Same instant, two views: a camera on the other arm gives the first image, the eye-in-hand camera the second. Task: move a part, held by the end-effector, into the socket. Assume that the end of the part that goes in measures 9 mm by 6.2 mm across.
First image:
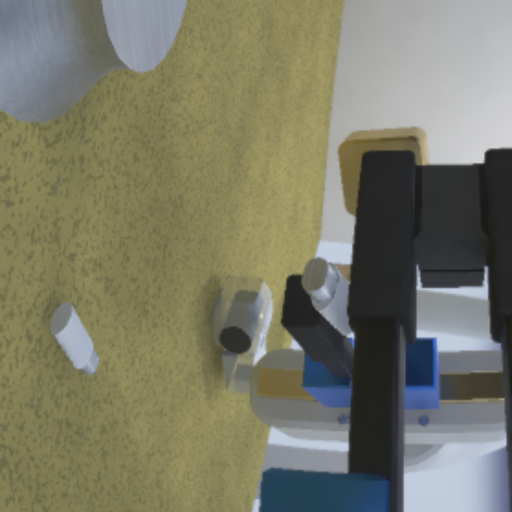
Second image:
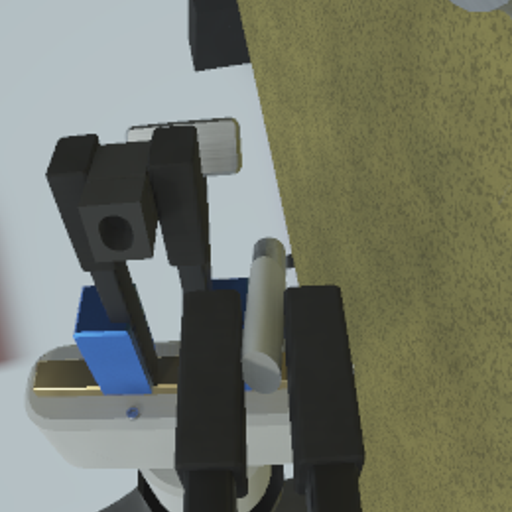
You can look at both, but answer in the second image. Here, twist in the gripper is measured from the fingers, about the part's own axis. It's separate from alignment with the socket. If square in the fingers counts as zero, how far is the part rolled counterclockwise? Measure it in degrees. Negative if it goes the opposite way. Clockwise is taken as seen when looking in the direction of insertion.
8
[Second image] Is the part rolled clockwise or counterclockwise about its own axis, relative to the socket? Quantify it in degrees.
counterclockwise, 8°
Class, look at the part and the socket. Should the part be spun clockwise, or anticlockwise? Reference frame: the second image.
clockwise
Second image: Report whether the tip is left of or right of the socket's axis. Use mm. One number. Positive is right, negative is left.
31.4
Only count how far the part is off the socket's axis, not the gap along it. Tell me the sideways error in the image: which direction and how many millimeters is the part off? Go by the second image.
Right, 31.4 mm
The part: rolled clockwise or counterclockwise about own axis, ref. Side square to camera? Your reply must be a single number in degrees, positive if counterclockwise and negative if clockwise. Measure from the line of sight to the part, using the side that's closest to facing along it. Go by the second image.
12
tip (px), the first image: (314, 274)
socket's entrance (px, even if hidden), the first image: (451, 254)
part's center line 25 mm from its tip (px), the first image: (345, 309)
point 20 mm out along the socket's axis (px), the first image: (452, 287)
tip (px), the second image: (270, 253)
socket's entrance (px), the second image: (116, 233)
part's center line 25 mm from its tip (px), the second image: (262, 356)
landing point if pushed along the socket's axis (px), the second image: (269, 232)
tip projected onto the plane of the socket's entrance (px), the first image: (308, 262)
